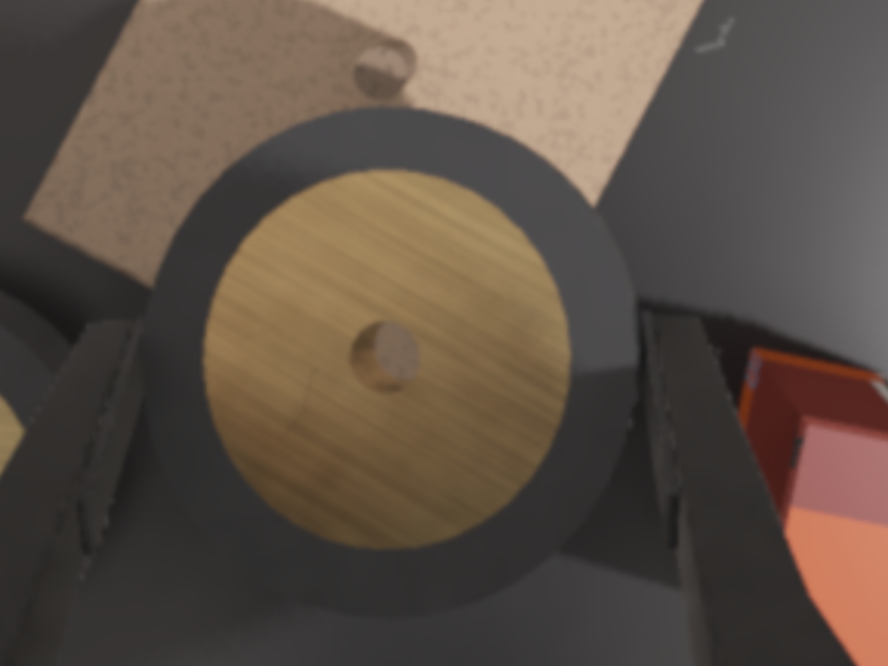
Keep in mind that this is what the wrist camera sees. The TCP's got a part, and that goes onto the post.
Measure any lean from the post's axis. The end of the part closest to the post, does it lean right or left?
It leans right.
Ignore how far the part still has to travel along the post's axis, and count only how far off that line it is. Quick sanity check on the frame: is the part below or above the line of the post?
Below
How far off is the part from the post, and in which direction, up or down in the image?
25 mm down
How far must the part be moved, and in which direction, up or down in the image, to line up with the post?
25 mm up
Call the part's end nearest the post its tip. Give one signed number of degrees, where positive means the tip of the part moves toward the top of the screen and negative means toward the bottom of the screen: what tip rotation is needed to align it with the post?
7.2
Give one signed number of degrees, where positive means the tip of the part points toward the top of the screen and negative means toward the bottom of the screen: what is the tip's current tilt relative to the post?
-7.2
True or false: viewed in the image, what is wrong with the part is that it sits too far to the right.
True
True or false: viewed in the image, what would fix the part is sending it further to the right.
False
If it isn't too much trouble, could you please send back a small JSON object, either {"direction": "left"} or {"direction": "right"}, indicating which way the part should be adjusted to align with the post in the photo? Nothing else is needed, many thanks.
{"direction": "left"}
